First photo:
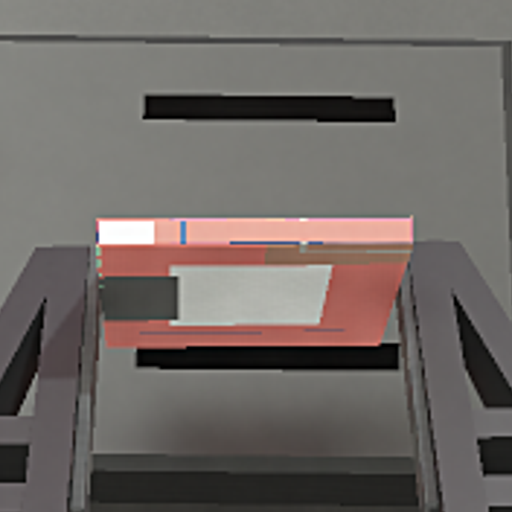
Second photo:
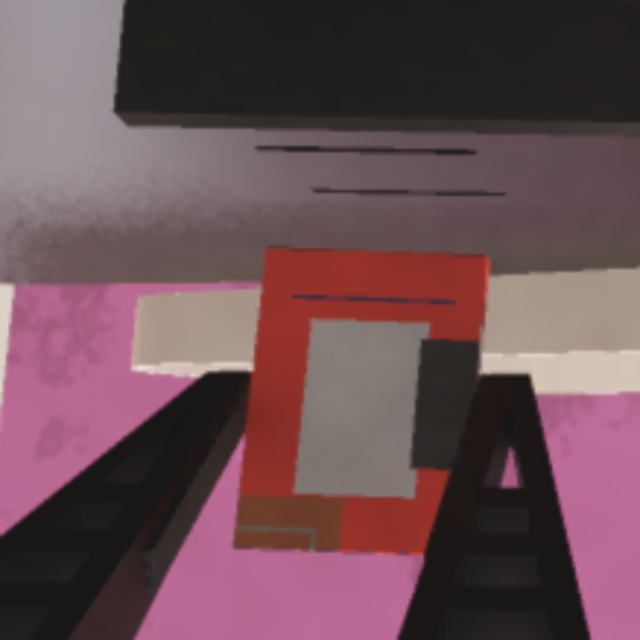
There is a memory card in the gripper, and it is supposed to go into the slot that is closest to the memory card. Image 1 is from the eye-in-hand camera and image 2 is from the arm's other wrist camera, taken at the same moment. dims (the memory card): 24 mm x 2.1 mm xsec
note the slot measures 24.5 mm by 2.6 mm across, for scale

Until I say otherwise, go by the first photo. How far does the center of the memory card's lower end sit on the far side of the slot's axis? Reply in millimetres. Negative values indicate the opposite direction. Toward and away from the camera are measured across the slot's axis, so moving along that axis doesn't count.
-1.5
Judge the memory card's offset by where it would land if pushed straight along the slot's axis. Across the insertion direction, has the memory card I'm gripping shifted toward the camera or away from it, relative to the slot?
It has shifted toward the camera.
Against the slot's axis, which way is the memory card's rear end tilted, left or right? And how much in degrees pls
1 degree right
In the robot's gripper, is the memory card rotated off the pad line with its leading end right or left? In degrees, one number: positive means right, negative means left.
-2
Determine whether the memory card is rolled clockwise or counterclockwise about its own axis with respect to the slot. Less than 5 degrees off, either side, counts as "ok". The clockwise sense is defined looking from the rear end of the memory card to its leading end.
ok
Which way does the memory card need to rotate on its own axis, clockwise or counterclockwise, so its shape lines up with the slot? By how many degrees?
1 degree clockwise
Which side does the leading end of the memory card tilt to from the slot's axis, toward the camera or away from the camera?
Away
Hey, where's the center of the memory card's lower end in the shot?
x=242, y=335
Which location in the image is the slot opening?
x=268, y=356
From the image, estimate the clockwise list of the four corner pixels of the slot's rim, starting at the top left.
x=136, y=340, x=400, y=343, x=400, y=371, x=135, y=368
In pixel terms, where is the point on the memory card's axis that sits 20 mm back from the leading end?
x=249, y=273
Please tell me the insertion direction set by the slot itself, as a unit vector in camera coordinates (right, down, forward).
[0.00, 0.46, 0.89]
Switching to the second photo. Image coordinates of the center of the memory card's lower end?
x=378, y=252
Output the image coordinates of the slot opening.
x=366, y=150
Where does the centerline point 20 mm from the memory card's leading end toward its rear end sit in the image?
x=361, y=437
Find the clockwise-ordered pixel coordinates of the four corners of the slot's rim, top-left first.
x=252, y=145, x=475, y=149, x=478, y=154, x=259, y=150
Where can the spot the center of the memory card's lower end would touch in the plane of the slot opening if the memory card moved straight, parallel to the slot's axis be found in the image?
x=385, y=147
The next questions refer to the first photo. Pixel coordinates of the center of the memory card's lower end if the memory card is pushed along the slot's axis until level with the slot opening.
x=242, y=370
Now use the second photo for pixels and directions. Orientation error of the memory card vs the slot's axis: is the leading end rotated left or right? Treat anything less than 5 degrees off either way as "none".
none
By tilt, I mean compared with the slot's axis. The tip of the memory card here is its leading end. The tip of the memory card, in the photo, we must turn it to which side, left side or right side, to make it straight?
left
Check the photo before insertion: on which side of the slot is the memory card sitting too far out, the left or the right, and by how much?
The right, 2.0 mm
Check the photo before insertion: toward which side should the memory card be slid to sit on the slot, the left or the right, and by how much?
The left, 2.0 mm
